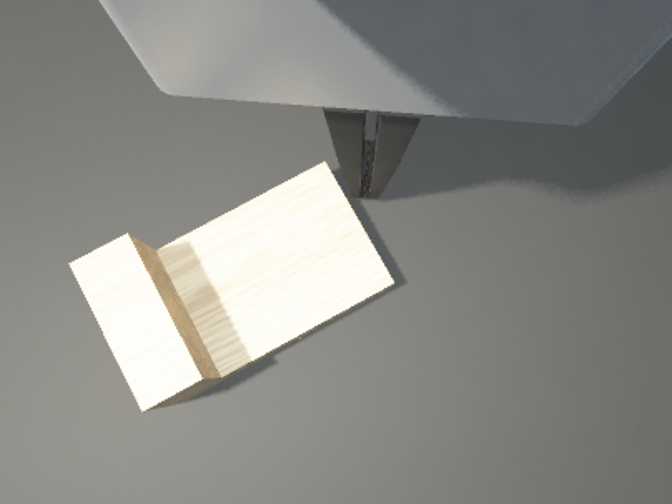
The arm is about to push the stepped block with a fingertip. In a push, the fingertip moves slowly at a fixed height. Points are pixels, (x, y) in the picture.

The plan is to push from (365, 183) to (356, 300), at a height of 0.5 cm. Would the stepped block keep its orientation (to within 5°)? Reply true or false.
false

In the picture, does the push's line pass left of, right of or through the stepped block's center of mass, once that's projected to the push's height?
Right of it

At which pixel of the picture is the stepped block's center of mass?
(221, 295)
